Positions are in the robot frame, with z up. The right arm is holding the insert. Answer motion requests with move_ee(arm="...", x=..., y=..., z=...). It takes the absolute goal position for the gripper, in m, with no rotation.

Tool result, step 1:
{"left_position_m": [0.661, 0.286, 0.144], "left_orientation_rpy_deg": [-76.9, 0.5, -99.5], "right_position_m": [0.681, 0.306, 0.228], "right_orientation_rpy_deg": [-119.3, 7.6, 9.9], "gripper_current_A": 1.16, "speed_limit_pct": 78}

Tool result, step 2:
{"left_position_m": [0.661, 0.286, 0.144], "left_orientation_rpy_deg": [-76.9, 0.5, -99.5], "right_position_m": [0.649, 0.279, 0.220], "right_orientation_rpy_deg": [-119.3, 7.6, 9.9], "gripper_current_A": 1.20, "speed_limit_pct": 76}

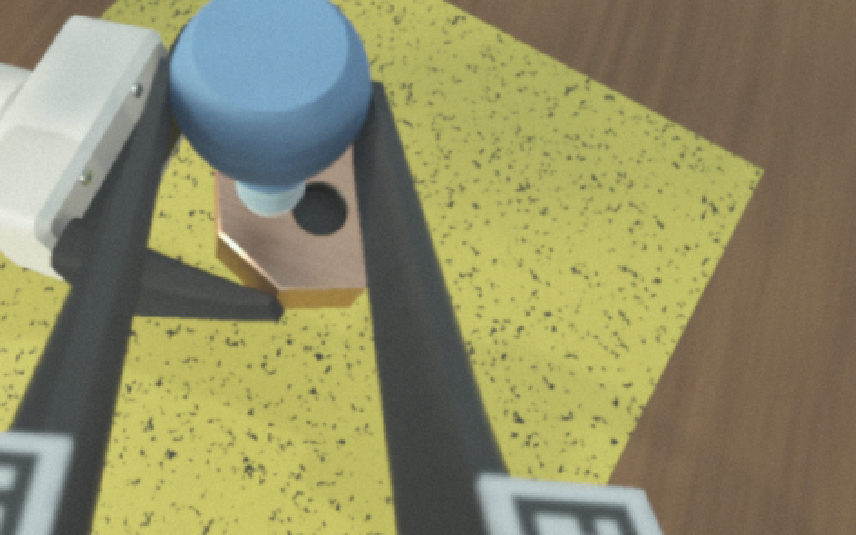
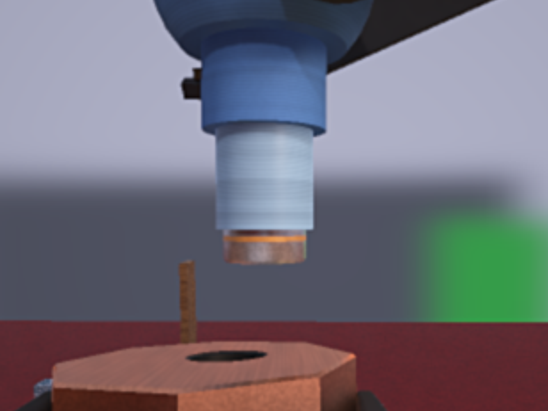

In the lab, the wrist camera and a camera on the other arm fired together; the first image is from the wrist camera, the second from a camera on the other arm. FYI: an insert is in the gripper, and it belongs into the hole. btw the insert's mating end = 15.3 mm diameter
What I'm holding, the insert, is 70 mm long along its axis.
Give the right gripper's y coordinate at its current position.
0.279
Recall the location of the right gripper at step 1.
[0.681, 0.306, 0.228]
